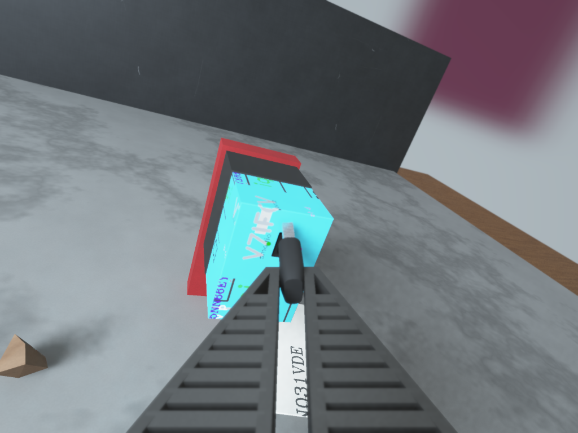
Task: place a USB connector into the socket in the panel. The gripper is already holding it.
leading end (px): (287, 233)
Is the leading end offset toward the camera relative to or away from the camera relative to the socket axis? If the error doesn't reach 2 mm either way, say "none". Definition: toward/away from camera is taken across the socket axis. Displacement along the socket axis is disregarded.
toward
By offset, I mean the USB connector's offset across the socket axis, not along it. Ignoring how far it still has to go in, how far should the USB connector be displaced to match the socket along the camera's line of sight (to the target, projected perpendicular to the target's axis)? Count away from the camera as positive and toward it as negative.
+5 mm
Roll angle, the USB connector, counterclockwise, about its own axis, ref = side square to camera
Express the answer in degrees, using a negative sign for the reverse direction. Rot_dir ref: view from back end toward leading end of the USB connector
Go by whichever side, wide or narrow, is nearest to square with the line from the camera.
-4.1
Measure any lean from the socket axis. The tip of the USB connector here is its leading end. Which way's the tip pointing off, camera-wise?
Toward the camera.
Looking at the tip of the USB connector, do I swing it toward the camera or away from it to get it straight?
Away
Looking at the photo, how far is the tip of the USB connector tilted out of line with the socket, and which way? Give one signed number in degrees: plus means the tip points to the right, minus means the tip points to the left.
11.5°
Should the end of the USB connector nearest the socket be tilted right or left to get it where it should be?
left
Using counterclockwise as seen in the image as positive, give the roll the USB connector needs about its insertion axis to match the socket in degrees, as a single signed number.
-19.4
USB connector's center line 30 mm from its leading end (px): (293, 288)
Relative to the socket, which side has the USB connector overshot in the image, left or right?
Right
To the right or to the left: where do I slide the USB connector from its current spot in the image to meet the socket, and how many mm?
To the left, 5 mm
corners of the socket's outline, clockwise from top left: (279, 231), (290, 233), (281, 257), (270, 256)
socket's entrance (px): (280, 245)
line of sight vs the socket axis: 36.2°
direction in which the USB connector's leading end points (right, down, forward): [-0.07, -0.57, 0.82]
